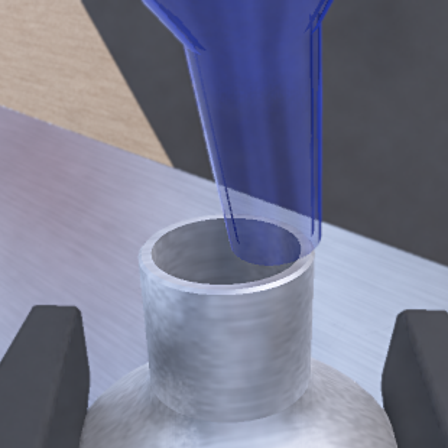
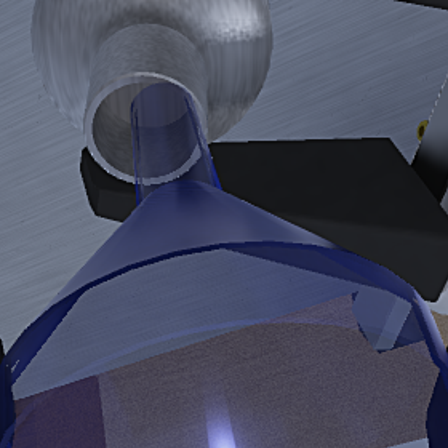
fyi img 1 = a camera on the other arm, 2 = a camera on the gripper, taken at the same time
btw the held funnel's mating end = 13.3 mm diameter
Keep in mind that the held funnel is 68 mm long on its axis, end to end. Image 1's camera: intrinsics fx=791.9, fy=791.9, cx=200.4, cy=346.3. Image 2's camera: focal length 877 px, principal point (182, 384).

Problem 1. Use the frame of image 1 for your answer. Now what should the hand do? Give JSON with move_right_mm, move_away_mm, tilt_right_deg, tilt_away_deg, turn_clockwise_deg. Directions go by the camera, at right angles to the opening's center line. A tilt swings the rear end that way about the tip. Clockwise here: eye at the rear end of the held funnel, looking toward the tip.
{"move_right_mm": -5.9, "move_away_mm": 1.8, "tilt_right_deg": 6, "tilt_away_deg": 10, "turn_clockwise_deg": 0}
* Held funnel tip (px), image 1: (275, 237)
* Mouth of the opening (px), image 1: (225, 248)
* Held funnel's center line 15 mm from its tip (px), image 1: (261, 119)
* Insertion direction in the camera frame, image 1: [0.05, 0.84, 0.55]
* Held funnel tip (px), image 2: (162, 110)
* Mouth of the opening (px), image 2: (145, 132)
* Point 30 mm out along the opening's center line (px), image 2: (136, 240)
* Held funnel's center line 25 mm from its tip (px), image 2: (182, 216)
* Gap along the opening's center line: 2.2 mm
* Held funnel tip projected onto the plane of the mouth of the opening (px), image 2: (162, 103)
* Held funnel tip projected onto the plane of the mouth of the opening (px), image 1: (275, 254)

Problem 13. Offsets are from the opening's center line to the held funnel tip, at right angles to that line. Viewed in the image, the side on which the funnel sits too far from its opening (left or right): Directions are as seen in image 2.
Right

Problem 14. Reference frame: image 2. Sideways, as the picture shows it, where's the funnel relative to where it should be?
Too far right
